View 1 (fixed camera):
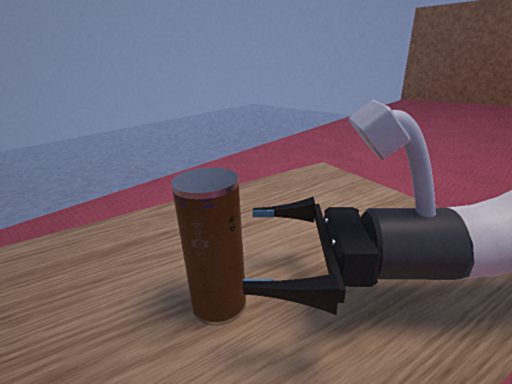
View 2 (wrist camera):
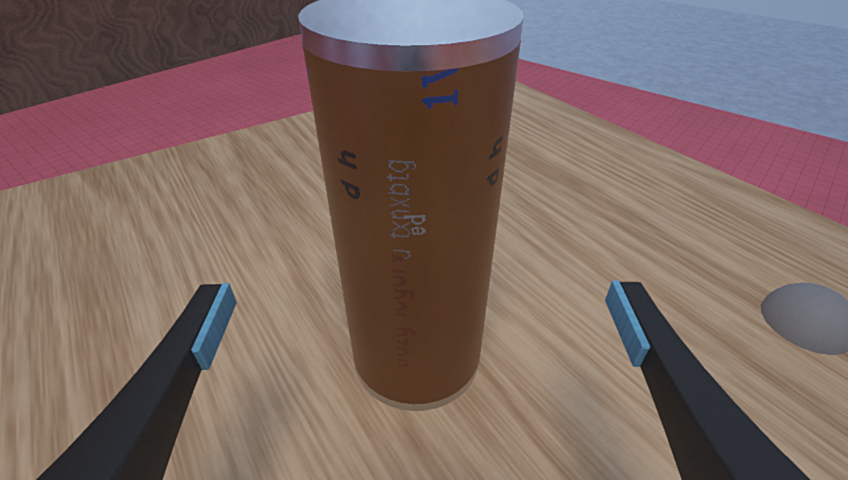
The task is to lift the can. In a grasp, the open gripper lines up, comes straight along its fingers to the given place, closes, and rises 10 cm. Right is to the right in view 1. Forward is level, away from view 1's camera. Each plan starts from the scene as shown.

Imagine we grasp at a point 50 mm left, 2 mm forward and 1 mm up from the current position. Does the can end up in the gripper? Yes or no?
Yes

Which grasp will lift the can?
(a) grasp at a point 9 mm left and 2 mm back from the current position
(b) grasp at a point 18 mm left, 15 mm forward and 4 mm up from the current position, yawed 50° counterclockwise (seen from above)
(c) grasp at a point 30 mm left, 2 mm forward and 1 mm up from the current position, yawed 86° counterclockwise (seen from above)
(c)

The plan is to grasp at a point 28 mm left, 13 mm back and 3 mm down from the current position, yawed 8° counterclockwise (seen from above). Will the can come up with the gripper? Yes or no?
Yes

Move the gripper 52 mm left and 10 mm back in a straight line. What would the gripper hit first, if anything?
Nothing

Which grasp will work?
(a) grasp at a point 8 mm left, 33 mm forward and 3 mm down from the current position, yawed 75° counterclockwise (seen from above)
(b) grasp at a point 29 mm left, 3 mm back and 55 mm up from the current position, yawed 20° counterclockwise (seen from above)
(b)

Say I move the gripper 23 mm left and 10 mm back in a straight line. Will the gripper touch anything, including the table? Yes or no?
No
